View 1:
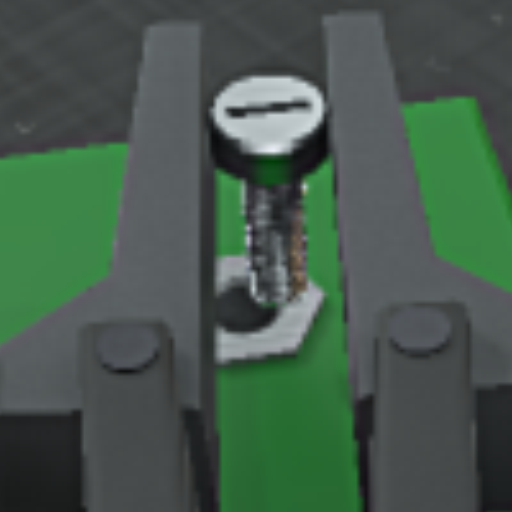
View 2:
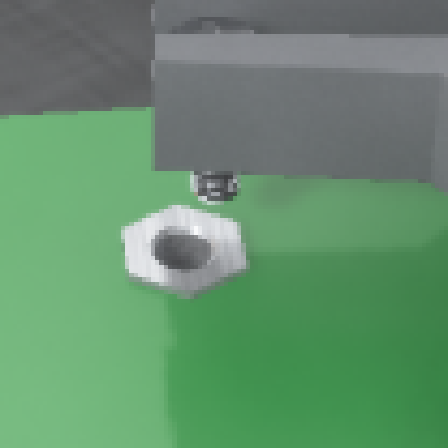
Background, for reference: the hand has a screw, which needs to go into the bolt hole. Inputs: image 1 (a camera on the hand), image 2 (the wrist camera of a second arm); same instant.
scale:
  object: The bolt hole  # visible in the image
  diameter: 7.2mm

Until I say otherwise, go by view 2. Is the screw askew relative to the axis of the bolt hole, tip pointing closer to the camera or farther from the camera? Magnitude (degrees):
Can't tell exactly from this view: probably between 14° closer and 14° farther. A closer look or another angle would help.
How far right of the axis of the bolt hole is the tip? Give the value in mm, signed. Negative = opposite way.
4
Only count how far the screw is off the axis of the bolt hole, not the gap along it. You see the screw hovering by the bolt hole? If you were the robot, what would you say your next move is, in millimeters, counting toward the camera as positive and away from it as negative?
+4 mm
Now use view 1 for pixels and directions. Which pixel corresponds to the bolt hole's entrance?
(244, 304)
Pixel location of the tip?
(279, 288)
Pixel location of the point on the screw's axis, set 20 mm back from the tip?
(270, 132)
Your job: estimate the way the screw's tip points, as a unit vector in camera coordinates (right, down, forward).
[-0.02, 0.84, 0.54]
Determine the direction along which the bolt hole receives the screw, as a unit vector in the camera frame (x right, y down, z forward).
[-0.01, 0.82, 0.58]
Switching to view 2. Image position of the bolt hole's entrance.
(183, 247)
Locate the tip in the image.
(216, 189)
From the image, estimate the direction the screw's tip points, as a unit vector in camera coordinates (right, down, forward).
[0.07, 0.79, 0.61]
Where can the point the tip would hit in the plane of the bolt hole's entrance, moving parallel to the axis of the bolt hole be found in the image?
(214, 227)
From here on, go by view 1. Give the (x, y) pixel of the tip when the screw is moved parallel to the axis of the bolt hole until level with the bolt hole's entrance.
(282, 329)
